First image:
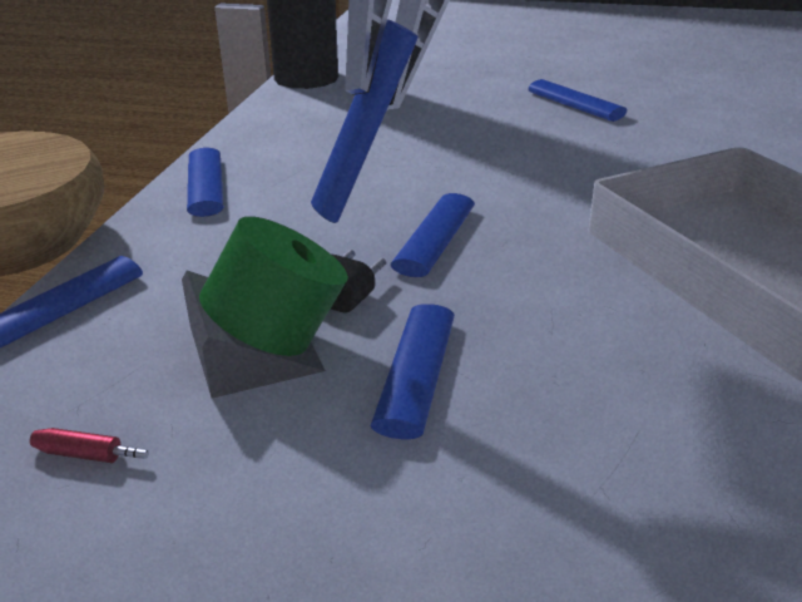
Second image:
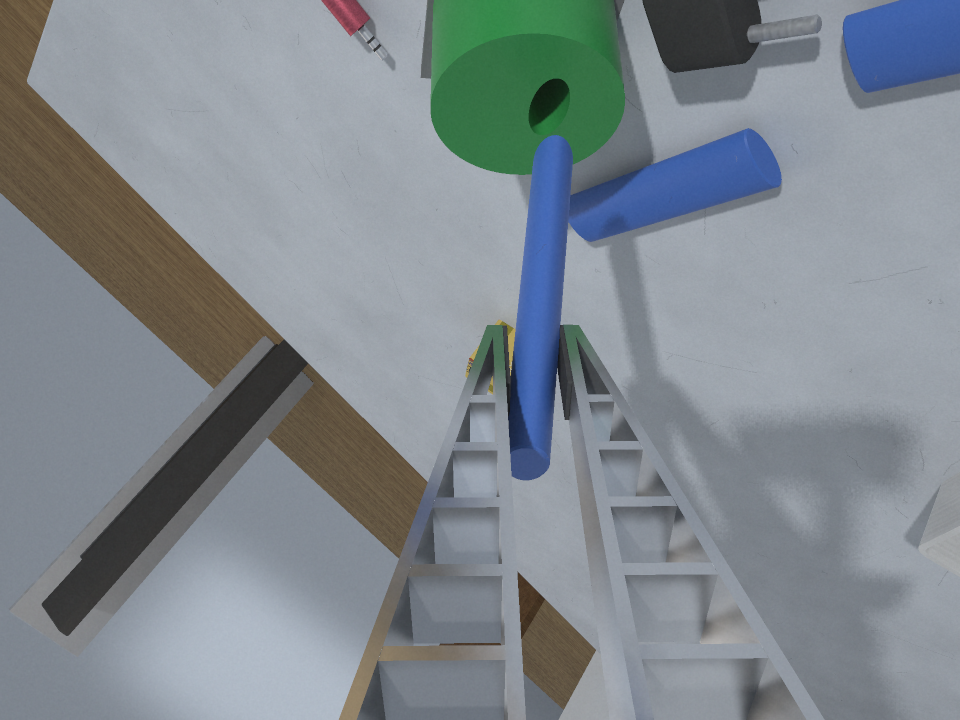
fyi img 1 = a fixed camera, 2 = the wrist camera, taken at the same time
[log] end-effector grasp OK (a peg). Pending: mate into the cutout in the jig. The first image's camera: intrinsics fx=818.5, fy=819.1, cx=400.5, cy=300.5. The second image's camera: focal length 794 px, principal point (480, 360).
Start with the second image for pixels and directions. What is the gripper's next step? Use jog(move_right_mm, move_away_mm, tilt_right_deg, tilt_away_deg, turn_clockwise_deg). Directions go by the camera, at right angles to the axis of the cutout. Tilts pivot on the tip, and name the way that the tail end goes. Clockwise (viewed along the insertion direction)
jog(-0.2, 1.1, 7, 2, 8)
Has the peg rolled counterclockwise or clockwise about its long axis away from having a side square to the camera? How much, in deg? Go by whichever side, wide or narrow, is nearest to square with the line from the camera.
Clockwise, 1°
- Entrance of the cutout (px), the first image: (303, 251)
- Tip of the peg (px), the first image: (324, 212)
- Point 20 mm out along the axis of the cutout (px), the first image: (324, 213)
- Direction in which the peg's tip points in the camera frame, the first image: [-0.41, 0.84, 0.36]
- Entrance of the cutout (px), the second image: (549, 108)
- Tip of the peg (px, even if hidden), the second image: (552, 162)
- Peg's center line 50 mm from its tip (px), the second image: (538, 325)
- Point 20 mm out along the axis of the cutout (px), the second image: (552, 164)
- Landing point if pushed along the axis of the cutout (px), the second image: (549, 105)
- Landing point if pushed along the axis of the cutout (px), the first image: (302, 250)
